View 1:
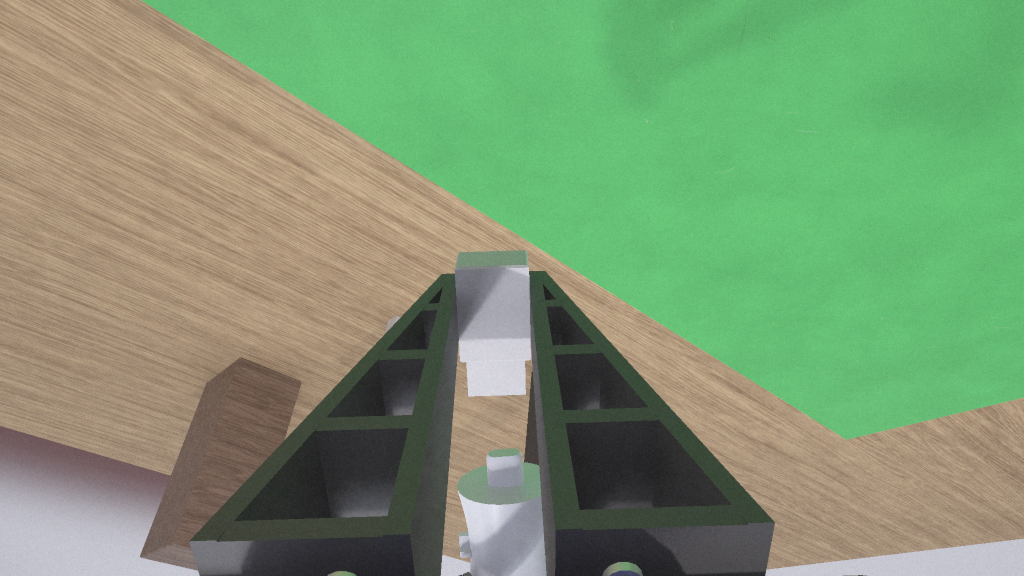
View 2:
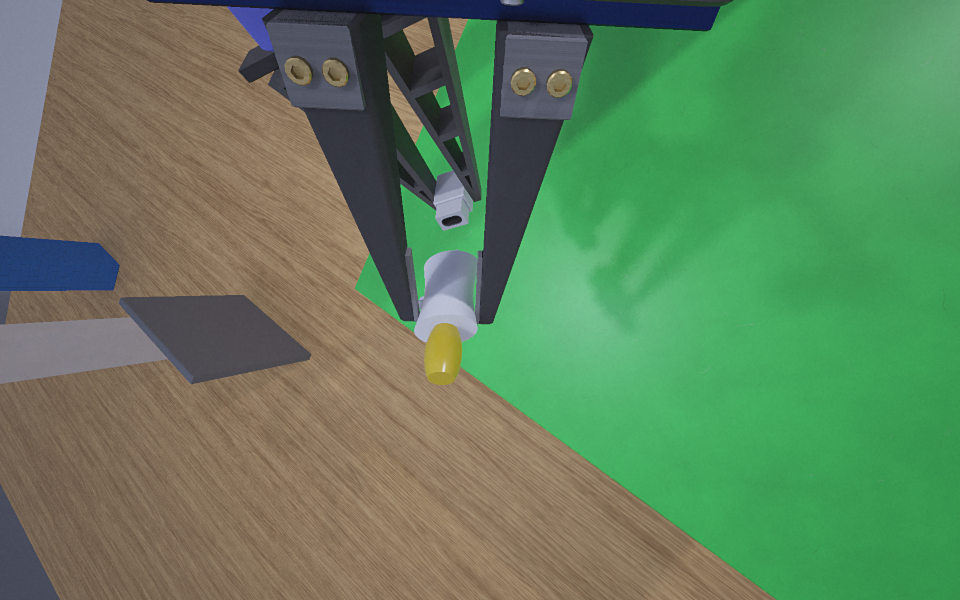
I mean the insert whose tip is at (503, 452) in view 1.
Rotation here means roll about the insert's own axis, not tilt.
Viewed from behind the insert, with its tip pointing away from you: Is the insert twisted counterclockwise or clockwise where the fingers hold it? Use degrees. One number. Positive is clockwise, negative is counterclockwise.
-22.3
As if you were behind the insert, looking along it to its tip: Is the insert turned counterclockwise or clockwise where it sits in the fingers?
Counterclockwise
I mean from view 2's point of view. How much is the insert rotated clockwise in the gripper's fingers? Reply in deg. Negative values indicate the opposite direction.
-22.3
